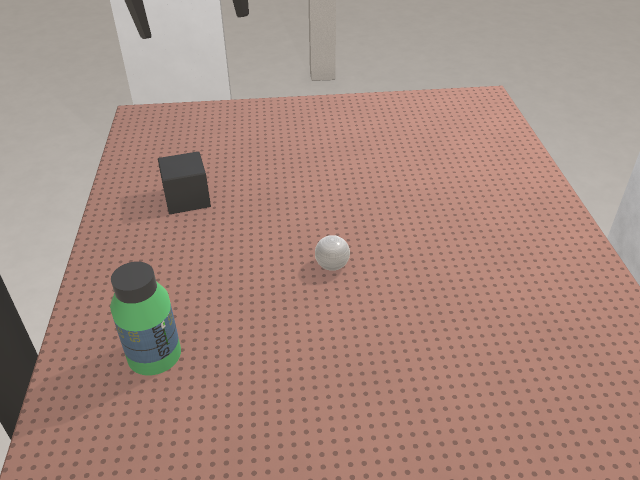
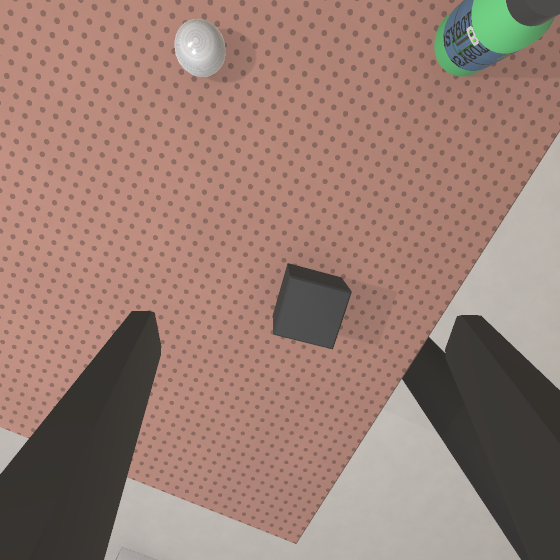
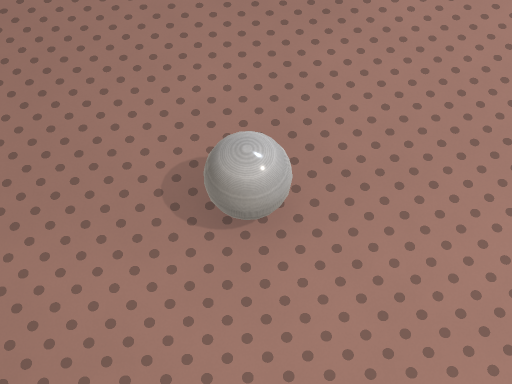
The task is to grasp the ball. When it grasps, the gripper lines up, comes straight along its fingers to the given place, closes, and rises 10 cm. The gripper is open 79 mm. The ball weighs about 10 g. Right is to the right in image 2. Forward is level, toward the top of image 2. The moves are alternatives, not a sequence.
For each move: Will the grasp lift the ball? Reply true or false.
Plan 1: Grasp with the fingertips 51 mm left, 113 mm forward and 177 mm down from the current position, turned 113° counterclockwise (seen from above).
true
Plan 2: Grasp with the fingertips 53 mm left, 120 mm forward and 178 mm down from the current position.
true
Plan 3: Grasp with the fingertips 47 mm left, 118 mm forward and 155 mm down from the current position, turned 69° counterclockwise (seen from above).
false
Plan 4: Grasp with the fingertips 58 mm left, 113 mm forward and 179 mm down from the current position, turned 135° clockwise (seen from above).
true
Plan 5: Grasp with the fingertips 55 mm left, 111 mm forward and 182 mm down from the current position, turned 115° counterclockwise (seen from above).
true
